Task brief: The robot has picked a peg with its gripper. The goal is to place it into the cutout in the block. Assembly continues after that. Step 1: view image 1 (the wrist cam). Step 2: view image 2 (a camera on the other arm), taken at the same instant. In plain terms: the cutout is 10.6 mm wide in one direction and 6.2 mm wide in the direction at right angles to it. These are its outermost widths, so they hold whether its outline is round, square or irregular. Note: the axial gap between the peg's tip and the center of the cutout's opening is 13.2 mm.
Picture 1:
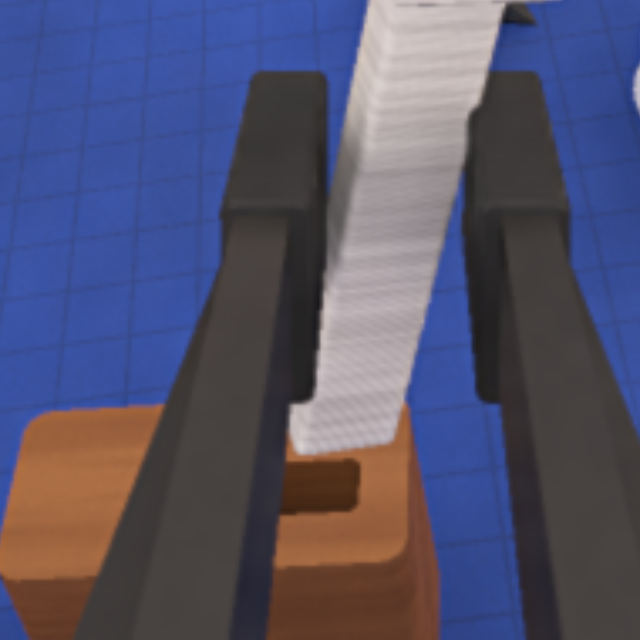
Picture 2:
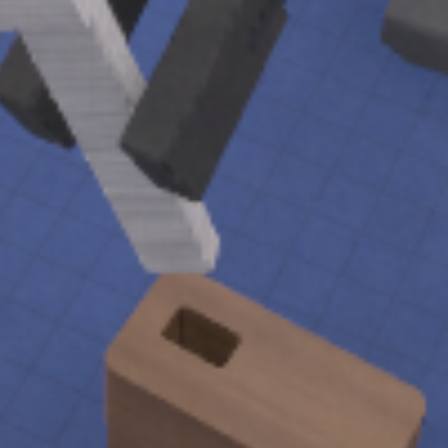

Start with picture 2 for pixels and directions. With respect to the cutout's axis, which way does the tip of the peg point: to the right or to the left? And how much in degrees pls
Right, 18.2 deg

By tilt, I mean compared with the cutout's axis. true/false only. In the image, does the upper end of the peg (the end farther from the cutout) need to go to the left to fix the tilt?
false

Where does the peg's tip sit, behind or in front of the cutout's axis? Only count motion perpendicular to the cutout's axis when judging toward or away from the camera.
Behind

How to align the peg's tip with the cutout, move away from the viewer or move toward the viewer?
Toward

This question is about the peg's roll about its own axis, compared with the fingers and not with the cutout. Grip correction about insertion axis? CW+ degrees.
+18.4°

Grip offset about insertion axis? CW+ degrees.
-18.4°

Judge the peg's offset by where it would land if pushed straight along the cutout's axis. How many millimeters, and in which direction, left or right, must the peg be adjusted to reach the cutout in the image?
3 mm, right

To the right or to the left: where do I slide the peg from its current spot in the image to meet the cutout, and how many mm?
To the right, 3 mm

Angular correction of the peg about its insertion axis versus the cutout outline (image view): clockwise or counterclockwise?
clockwise

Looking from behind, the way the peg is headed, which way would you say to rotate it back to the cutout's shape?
Clockwise.

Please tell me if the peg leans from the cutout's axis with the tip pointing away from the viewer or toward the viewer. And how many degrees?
Toward, 2.1 deg

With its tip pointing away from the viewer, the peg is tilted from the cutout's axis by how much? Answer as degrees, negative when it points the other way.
-2.1
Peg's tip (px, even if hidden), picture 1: [337, 429]
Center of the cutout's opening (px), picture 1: [309, 486]
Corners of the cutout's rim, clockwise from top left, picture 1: [262, 463], [360, 458], [358, 511], [258, 516]
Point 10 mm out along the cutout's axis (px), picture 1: [295, 429]
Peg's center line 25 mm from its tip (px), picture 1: [381, 242]
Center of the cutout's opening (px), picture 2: [201, 336]
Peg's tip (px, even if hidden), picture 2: [183, 257]
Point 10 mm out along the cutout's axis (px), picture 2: [203, 299]
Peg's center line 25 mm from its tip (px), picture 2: [129, 148]
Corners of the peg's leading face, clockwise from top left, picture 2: [157, 242], [217, 243], [210, 271], [150, 270]
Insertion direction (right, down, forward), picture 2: [-0.04, 0.70, 0.71]
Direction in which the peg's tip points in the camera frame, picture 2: [0.27, 0.71, 0.65]
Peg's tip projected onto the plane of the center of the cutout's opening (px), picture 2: [181, 306]
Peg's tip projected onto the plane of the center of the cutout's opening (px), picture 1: [355, 506]
